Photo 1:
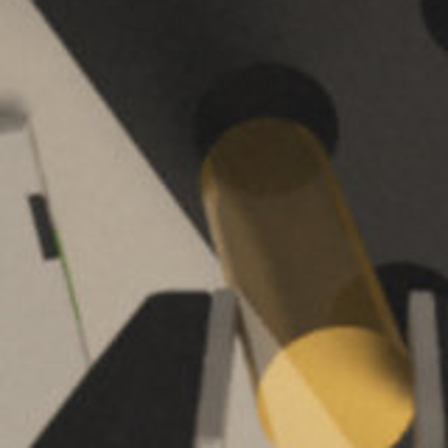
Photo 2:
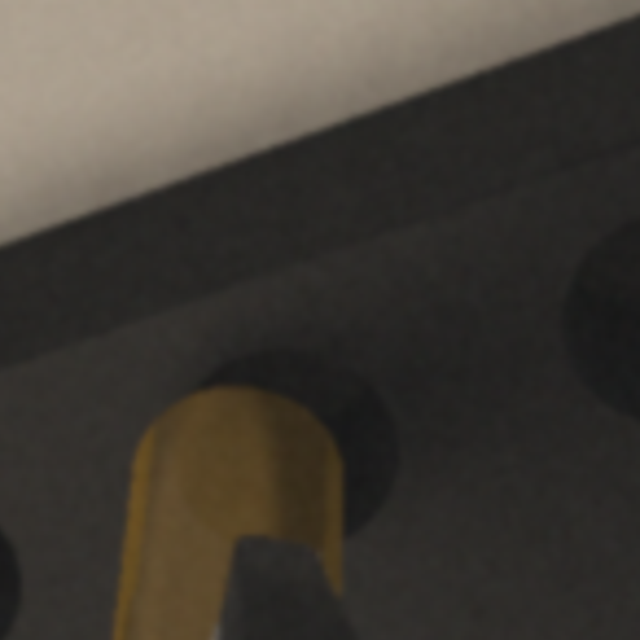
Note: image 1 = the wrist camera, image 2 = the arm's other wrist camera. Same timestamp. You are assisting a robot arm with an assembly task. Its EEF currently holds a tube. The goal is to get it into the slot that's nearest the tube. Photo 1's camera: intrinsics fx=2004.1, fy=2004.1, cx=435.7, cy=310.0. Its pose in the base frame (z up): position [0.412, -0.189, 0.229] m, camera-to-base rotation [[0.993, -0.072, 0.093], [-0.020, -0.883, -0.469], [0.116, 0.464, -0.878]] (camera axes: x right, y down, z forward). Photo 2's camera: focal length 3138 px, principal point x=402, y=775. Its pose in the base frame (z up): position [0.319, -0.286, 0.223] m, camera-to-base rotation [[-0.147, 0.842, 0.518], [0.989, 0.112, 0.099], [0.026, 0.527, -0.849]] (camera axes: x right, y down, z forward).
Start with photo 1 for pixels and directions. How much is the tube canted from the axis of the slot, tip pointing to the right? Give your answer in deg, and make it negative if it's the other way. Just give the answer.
-5

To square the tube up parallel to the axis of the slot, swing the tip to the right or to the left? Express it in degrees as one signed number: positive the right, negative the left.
+5

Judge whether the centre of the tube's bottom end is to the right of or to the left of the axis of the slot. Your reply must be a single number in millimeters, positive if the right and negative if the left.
-0.7

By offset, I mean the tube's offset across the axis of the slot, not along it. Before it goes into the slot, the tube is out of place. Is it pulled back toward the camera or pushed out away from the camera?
Pushed out

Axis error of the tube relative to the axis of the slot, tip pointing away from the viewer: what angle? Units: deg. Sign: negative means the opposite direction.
-1
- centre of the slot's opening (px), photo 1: x=266, y=130
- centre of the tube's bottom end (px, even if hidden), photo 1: x=265, y=175
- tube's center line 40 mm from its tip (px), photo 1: x=322, y=351
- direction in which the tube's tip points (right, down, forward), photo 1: [-0.20, -0.46, 0.86]
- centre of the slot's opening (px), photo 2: x=285, y=453
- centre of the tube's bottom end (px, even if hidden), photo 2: x=239, y=471
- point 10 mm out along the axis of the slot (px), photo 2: x=284, y=519
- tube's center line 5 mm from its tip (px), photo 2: x=236, y=509
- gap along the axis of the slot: 4.8 mm
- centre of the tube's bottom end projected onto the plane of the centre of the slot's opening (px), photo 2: x=240, y=440
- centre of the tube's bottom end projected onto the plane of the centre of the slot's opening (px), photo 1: x=263, y=157
